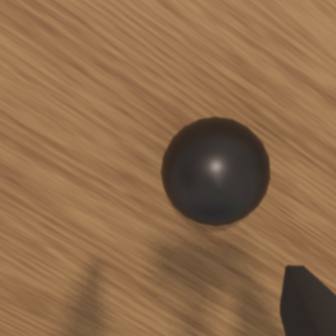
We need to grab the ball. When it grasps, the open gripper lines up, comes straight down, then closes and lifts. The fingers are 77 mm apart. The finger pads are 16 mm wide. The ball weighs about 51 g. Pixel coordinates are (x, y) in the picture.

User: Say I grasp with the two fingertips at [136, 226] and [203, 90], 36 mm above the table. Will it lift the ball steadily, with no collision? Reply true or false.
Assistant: false
